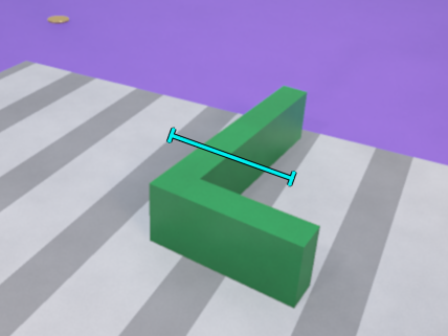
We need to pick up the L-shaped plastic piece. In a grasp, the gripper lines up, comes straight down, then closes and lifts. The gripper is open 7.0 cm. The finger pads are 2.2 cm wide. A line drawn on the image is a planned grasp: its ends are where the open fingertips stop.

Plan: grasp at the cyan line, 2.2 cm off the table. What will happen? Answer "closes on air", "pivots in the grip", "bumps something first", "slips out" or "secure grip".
secure grip
